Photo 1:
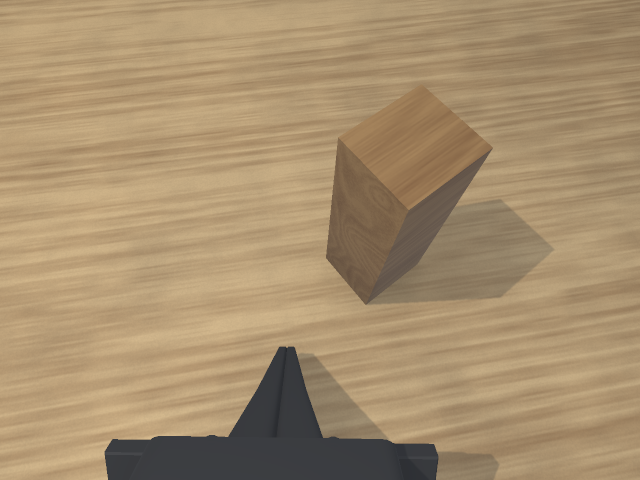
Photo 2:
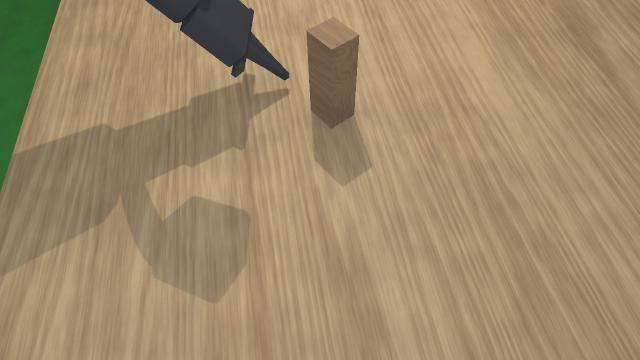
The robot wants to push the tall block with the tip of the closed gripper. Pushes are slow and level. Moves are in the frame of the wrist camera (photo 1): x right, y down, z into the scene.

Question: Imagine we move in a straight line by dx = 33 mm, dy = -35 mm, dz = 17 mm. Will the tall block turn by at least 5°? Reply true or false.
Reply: false

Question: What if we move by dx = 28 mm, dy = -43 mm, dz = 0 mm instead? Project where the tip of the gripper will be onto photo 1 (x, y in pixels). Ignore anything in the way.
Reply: (352, 253)
